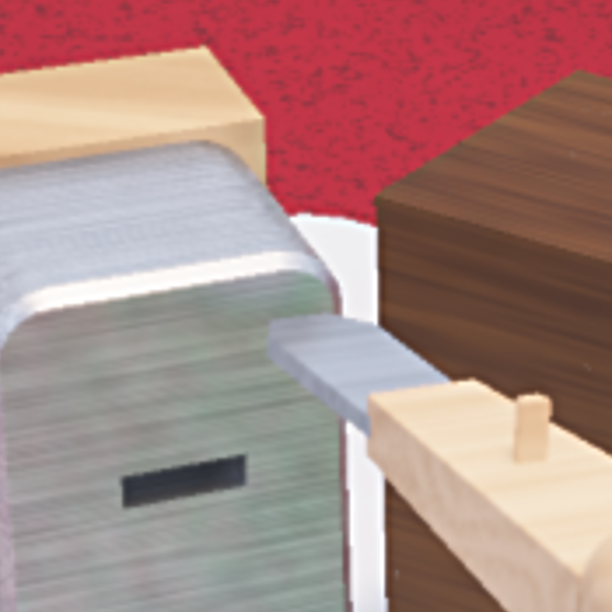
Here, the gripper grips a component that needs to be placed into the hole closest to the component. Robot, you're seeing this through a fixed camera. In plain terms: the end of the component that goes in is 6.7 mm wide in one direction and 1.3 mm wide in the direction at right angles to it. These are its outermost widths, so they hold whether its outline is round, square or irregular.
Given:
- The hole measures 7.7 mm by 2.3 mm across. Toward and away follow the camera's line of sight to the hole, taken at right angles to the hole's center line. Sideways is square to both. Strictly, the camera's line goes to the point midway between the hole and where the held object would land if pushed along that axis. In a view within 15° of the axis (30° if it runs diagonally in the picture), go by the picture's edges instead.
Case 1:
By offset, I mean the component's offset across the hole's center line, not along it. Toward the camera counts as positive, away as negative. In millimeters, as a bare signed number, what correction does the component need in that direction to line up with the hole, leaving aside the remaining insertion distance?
-6.3
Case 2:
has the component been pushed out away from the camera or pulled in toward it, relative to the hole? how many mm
pulled in toward the camera, 6.3 mm
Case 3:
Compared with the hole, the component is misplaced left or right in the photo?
Right
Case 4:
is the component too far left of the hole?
no
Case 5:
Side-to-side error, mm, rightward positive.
11.0 mm
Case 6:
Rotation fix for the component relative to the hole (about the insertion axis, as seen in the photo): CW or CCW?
CCW
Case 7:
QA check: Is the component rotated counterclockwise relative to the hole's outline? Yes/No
No
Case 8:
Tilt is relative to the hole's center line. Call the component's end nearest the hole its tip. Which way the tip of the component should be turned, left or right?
It should be turned to the right.
